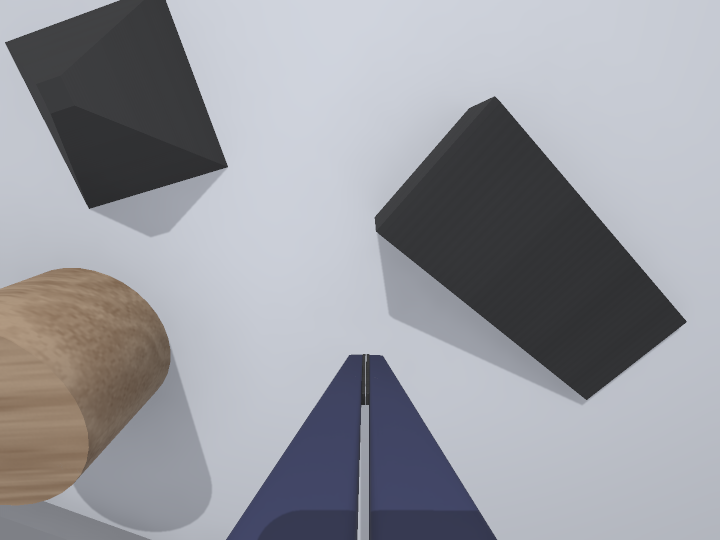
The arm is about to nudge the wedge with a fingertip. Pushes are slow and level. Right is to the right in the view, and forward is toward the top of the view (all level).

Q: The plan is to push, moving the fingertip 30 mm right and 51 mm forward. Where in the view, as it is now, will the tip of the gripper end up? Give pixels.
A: [469, 209]

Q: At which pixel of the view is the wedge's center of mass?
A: [514, 250]

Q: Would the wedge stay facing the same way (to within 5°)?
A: No.

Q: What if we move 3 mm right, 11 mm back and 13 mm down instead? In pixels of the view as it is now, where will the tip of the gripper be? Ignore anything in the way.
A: [373, 366]
